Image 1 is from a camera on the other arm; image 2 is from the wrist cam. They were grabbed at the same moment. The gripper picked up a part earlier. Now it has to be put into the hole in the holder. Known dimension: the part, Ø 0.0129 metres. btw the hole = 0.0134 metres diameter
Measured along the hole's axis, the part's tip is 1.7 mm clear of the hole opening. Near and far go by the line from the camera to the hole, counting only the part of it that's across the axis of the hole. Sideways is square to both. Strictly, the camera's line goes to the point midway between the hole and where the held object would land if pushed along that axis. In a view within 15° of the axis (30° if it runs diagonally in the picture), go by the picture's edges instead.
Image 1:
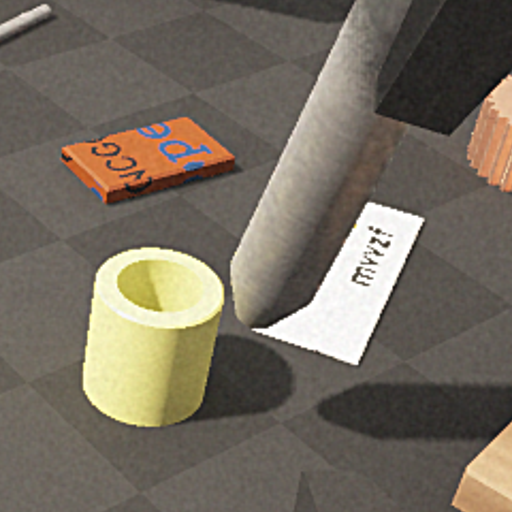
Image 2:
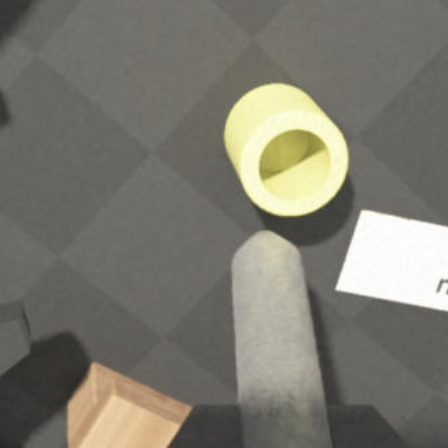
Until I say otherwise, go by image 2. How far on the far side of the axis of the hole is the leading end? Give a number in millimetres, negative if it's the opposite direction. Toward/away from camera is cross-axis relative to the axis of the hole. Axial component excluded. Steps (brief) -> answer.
Image 2: leading end at [264, 244], hole at [294, 165]
Image 1: leading end at [254, 314], hole at [160, 285]
Let g be the gap along the axis, d the offset away from image 2's camera, and s the offset to the right in image 2
s ≈ -11.8 mm
In image 2 it looks 9.0 mm out along the axis: 0.36 g + 0.93 d + 0.08 s = 9.0
In image 1 it looks -2.1 mm out along the axis: 0.8 g + 0.28 d + 0.53 s = -2.1
Solving: g = 1.7 mm, d = 10.0 mm
=> 10.0

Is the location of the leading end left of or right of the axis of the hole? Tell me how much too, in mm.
11.8 mm left

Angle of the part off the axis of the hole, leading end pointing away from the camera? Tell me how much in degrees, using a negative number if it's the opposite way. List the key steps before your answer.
Leading end at [264, 244]
50 mm back along its center line: [284, 423]
If it were straight, that would be at [325, 373]
The difference has a component of 27.8 px away from the camera
At about 5.9 px/mm, that's 27.8 / 5.9 = 4.7 mm
Its rear end leans asin(4.7 / 50) = 5° that way, so its leading end points toward the camera
=> -5

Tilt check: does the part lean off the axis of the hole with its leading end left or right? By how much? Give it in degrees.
10 degrees right

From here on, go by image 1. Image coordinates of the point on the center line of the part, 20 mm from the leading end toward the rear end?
[305, 217]

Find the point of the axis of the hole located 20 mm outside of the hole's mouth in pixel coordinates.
[179, 174]

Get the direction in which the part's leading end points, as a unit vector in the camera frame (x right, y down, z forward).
[-0.19, 0.63, 0.75]

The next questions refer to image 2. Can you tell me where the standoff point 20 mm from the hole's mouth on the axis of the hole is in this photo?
[319, 201]

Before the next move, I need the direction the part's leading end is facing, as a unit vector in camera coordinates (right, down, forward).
[0.00, -0.59, 0.81]

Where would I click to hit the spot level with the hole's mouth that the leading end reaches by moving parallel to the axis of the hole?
[263, 241]

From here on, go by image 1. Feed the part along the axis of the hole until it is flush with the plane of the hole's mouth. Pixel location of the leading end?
[252, 323]
